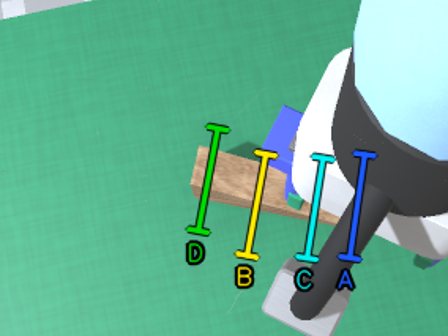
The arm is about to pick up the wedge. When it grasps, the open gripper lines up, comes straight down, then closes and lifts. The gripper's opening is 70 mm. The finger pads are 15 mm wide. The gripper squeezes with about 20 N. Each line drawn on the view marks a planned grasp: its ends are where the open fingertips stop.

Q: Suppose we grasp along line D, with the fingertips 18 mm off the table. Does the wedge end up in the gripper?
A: Yes.
